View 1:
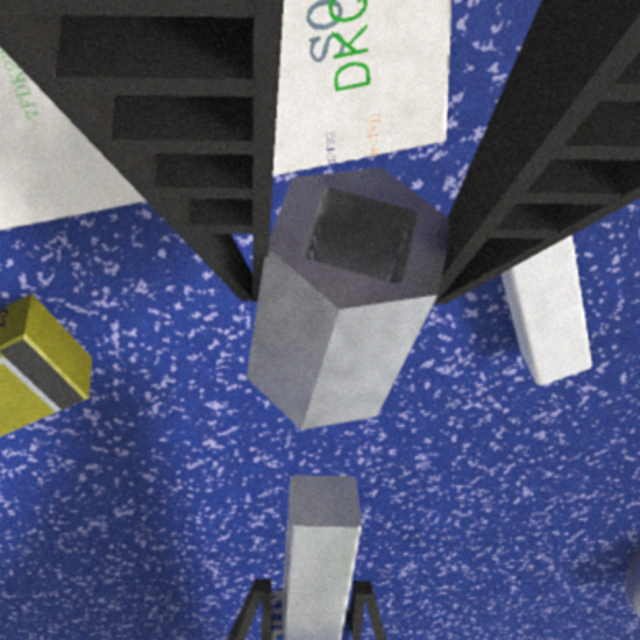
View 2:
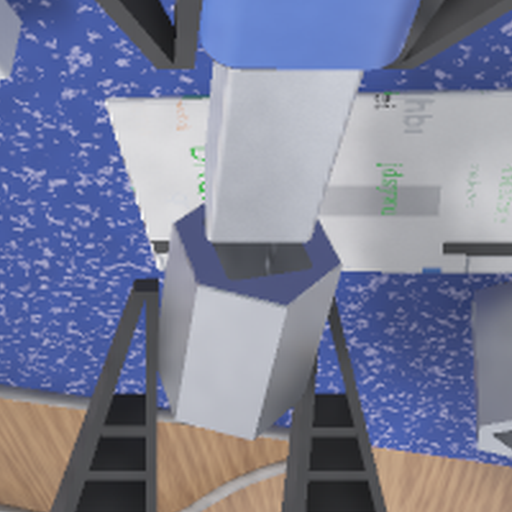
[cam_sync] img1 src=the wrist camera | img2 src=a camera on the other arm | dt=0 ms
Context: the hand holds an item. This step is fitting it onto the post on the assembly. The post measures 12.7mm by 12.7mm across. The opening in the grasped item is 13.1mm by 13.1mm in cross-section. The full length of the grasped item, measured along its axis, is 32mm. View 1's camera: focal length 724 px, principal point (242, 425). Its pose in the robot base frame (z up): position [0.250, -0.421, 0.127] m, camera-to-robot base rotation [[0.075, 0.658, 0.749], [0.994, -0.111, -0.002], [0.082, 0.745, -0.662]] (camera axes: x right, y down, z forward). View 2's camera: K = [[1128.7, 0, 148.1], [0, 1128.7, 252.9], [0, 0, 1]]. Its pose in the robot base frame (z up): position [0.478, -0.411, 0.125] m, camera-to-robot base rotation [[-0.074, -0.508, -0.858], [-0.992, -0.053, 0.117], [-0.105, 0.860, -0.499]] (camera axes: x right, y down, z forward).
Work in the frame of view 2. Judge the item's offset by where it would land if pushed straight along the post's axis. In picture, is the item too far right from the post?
Yes
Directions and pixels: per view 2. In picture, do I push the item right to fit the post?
No
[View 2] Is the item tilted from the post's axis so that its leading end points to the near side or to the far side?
far side
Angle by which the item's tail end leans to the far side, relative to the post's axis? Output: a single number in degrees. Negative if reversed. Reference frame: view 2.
-20
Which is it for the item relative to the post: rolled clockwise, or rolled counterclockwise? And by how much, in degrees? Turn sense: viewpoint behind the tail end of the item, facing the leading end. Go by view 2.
clockwise, 15°
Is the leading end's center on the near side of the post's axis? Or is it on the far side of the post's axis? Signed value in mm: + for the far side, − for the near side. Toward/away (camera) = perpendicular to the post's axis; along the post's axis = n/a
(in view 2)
6
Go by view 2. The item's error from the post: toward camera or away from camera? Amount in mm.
Away from camera, 6 mm.
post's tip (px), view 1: (325, 500)
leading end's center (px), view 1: (320, 366)
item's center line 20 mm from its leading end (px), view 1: (343, 292)
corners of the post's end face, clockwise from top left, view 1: (290, 475), (355, 476), (362, 527), (292, 526)
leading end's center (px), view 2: (257, 242)
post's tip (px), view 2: (257, 194)
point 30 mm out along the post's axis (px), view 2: (238, 288)
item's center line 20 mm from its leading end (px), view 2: (238, 330)
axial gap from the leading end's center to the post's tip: 27 mm
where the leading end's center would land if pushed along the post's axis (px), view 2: (276, 151)
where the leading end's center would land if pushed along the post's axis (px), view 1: (309, 476)
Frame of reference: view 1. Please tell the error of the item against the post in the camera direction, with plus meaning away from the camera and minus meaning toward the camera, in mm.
+6 mm
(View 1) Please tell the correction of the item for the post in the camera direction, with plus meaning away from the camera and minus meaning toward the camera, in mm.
-6 mm
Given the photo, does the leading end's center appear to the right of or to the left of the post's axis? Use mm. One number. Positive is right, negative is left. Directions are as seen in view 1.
-3
